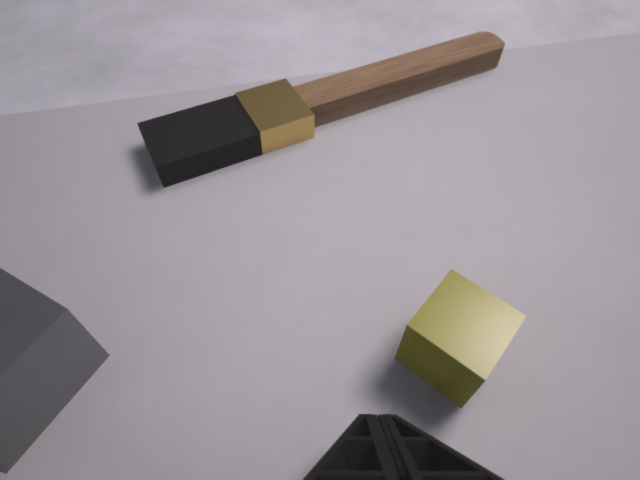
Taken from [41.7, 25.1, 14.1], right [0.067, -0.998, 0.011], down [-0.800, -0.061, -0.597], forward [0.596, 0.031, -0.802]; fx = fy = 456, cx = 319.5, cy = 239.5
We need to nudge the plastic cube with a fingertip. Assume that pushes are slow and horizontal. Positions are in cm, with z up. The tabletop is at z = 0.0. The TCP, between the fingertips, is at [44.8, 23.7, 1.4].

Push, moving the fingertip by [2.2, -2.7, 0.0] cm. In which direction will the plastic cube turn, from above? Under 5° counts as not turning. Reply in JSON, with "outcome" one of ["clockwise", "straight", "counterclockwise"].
{"outcome": "counterclockwise"}

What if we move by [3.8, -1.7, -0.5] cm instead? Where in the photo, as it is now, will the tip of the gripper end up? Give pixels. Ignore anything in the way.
[428, 318]

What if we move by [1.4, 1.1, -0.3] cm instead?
[337, 384]
